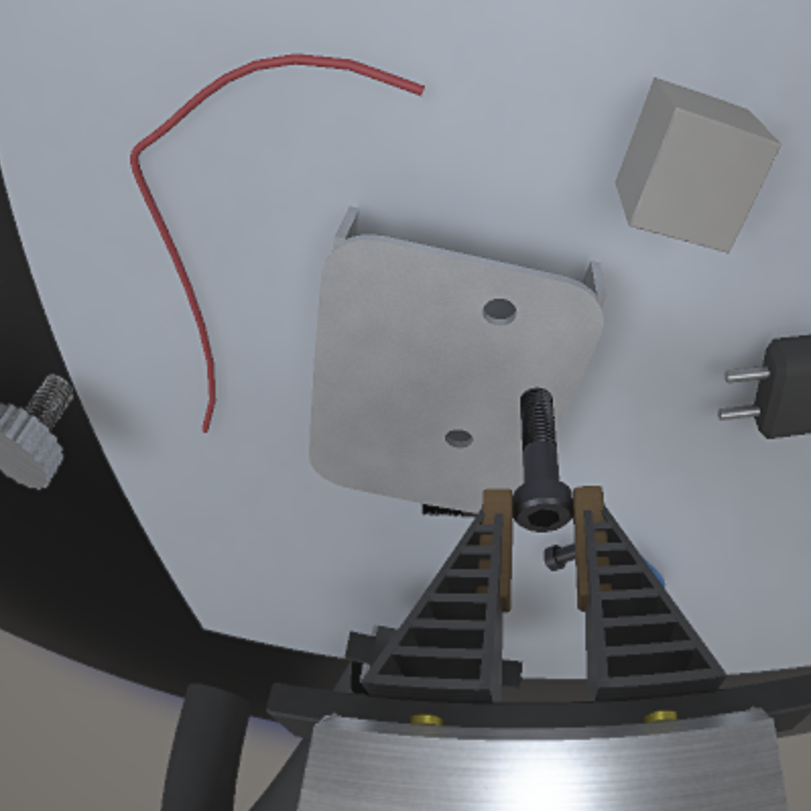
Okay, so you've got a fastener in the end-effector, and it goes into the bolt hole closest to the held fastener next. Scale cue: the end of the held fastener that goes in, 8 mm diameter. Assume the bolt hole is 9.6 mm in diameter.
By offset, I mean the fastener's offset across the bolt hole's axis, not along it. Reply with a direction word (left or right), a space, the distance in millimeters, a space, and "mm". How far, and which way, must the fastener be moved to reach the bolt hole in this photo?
left 10 mm

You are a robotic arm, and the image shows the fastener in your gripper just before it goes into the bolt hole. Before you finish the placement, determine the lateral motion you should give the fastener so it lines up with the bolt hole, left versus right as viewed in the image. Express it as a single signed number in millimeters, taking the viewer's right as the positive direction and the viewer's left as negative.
-10 mm

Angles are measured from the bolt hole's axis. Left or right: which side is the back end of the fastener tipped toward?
Right

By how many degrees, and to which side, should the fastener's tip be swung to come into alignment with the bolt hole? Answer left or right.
2 degrees, right

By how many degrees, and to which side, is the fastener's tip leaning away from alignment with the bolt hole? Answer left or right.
2 degrees, left

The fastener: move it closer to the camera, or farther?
Closer

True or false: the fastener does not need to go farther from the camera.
True

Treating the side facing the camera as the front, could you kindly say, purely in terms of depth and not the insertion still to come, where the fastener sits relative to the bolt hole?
Behind it
